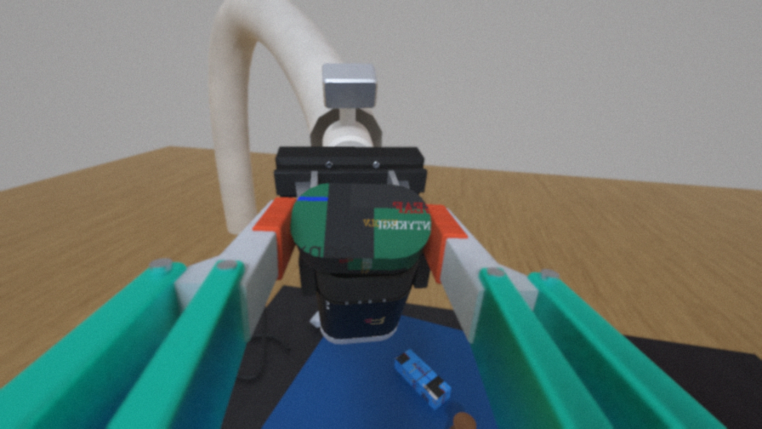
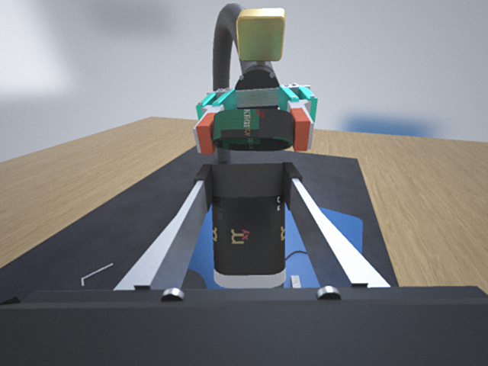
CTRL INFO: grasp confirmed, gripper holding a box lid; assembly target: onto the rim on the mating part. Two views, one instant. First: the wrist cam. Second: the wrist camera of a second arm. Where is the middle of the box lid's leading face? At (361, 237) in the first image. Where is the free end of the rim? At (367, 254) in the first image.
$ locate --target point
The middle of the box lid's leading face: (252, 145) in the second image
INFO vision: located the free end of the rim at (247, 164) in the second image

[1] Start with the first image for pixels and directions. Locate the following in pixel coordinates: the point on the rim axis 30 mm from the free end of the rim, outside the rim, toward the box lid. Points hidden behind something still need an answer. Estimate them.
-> (372, 213)
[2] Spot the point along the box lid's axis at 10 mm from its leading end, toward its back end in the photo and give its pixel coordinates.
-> (361, 227)
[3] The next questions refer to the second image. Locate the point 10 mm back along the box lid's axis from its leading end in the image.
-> (252, 130)
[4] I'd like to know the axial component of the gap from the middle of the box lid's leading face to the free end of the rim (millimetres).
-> 13
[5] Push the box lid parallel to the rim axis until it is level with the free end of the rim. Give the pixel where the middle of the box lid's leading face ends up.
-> (252, 163)
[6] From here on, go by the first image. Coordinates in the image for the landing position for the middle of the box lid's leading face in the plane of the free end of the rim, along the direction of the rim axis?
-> (359, 253)
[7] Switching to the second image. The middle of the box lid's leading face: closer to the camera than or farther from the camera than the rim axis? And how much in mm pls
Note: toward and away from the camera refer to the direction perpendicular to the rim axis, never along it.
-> 1 mm closer
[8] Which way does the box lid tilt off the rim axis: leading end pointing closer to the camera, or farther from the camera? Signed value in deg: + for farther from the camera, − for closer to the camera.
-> -10.4
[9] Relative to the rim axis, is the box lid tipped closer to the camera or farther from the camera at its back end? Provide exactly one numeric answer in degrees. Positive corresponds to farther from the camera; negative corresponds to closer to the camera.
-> 10.4
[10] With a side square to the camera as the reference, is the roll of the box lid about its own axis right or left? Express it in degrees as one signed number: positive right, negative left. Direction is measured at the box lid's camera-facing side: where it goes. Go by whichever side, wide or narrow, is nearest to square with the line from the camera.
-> -4.4
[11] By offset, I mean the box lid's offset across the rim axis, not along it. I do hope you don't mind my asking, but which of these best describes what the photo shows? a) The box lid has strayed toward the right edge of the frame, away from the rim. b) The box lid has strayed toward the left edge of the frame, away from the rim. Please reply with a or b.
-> a
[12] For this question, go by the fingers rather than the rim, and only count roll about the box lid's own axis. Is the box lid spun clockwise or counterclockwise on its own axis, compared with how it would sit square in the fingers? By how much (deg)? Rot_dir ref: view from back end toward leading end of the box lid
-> 0.2° counterclockwise
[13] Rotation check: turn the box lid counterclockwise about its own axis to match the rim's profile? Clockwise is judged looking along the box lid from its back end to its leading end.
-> yes
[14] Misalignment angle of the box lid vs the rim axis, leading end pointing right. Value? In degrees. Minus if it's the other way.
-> -3.3
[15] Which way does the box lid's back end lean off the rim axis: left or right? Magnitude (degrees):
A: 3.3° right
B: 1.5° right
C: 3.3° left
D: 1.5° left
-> A
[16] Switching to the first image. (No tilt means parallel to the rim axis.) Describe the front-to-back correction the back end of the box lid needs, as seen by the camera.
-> Leaning away from the camera
